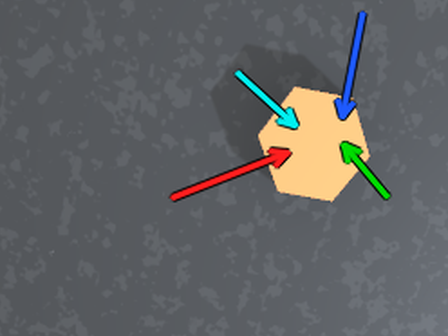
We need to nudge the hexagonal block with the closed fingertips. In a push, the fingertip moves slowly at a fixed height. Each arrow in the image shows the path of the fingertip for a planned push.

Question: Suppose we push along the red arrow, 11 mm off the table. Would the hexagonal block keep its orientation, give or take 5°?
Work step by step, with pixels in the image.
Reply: The push goes from (173, 197) to (287, 152).
In the image, it goes mostly right.
The center of mass is at (313, 144).
The push's line passes through the center of mass.
Pushing right, through the center of mass, slides it with almost no turn.
Answer: Yes
